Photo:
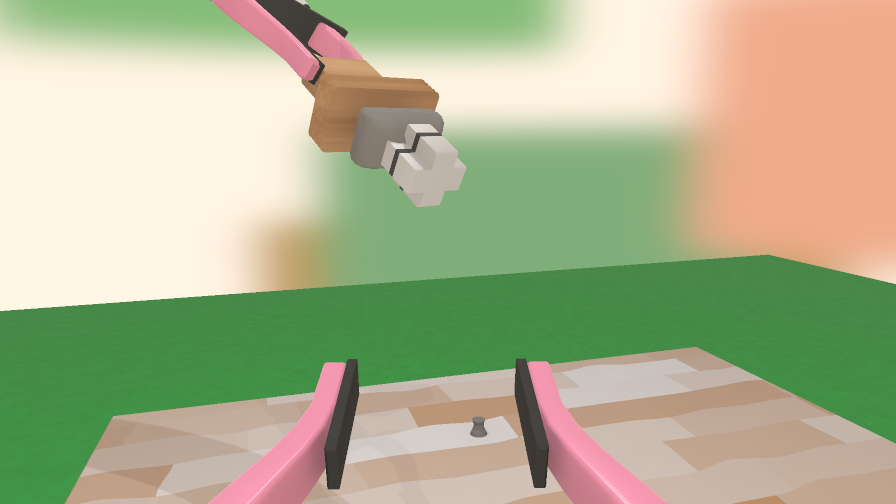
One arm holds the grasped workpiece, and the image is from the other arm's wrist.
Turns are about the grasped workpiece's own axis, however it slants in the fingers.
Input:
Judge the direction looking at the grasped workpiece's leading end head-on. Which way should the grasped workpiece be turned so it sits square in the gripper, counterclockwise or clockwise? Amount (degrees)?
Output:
21° clockwise
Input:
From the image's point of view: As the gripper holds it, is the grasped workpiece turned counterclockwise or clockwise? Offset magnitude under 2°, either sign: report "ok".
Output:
Counterclockwise
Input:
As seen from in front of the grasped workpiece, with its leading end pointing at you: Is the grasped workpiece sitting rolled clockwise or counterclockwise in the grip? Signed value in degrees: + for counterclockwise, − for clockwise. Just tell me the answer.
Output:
21
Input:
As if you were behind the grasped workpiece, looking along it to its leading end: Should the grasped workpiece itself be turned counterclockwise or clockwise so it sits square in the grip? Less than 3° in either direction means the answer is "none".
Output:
Counterclockwise
